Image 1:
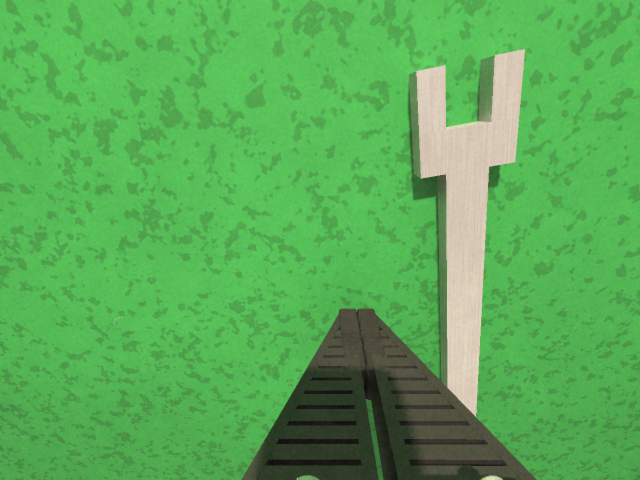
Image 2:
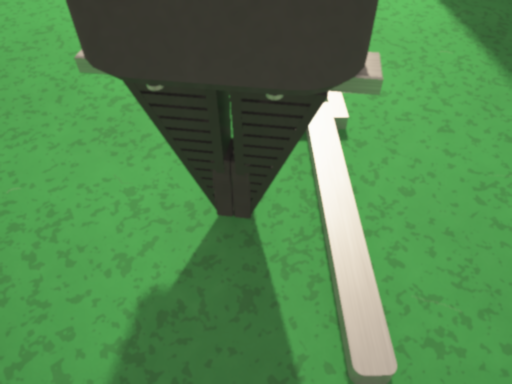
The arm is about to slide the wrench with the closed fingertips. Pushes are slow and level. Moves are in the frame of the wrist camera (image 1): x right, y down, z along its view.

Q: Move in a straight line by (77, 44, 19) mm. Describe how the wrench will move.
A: It slides, and turns counterclockwise by about 20° (seen from above).

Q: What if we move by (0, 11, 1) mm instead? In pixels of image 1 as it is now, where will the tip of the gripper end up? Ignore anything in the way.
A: (355, 347)

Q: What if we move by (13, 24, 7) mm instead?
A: (382, 371)

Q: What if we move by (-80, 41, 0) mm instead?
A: (168, 417)
